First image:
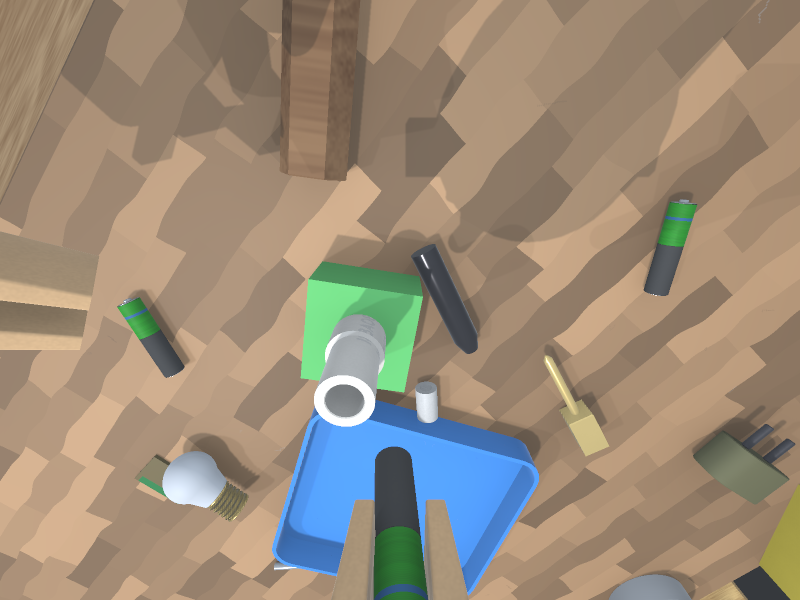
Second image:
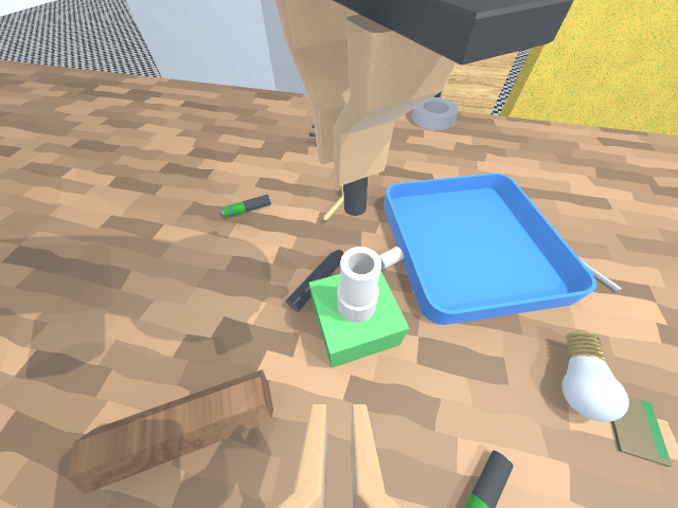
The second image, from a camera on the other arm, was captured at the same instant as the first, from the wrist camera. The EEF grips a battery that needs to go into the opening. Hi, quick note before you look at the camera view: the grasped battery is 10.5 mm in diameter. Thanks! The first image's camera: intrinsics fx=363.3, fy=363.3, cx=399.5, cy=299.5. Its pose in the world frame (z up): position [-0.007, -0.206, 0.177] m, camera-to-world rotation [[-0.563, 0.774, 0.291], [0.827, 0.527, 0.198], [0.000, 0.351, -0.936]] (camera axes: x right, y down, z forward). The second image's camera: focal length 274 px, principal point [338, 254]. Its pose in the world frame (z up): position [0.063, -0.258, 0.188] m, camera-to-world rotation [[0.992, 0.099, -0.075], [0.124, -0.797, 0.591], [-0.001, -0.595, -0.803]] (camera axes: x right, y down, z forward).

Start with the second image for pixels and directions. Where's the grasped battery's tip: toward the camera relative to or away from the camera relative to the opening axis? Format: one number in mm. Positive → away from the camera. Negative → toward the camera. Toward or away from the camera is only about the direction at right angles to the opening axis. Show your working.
The second image: tip at [355, 208], opening at [361, 262]
The first image: tip at [393, 460], opening at [344, 401]
Let g be the gap along the axis, d the offset away from the second image's camera, and s the offset to the right in the second image
s ≈ -5.0 mm
In the second image it looks 25.2 mm out along the axis: 0.57 g + 0.82 d + 0.03 s = 25.2
In the first image it looks 17.2 mm across the axis (right is positive): 0.94 d - 0.33 s = 17.2
Solving: g = 20.7 mm, d = 16.5 mm
So: 16.5

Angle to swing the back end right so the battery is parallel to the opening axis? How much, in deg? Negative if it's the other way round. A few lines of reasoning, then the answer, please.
Tip at [355, 208]
10 mm back along its center line: [355, 191]
If it were straight, that would be at [356, 192]
The difference has a component of 1.1 px left
At about 2.25 px/mm, that's 1.1 / 2.25 = 0.5 mm
Its back end leans asin(0.5 / 10) = 3° that way, so its tip points right
So: 3
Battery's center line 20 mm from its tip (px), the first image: [396, 524]
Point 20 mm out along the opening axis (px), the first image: [334, 445]
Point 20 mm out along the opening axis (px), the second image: [363, 236]
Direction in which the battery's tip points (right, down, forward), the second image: [0.05, 0.63, 0.78]
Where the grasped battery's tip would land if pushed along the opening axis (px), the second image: [353, 236]
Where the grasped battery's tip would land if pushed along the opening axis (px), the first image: [394, 413]

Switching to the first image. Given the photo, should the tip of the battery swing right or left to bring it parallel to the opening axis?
Right

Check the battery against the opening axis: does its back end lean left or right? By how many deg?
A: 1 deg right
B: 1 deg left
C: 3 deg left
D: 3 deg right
D
